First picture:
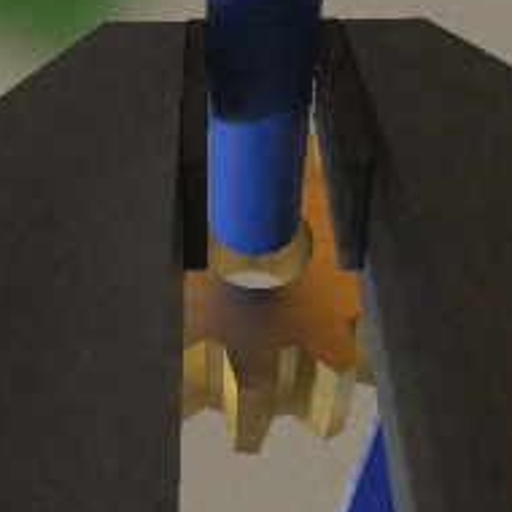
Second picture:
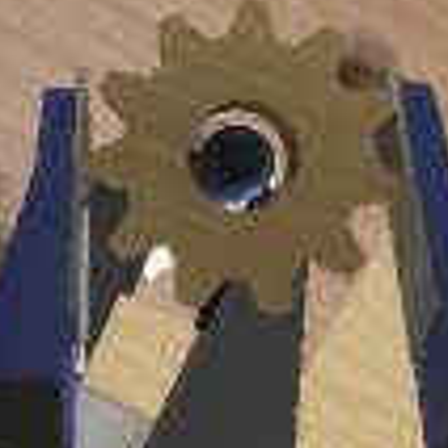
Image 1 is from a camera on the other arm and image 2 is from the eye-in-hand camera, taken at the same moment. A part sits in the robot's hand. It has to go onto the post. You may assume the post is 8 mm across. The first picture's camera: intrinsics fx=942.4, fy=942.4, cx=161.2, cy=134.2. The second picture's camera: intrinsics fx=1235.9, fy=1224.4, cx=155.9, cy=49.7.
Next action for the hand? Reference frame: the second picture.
It's lined up and straight, so guide it straight on.
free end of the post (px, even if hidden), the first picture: (253,229)
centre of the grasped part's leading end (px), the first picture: (256,240)
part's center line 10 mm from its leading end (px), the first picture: (253,300)
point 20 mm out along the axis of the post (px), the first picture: (248,342)
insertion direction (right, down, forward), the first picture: [-0.04, -0.67, -0.74]
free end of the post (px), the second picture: (238,162)
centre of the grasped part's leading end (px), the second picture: (235,161)
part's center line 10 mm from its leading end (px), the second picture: (241,156)
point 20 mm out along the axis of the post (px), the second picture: (252,151)
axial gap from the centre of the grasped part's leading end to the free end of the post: 1.4 mm
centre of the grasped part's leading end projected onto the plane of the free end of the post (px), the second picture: (234,162)
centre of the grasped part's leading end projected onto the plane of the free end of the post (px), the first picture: (257,230)
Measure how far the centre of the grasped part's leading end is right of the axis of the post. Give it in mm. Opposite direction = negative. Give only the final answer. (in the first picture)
0.3
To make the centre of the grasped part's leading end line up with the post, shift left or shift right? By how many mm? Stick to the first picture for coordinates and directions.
left, 0.3 mm
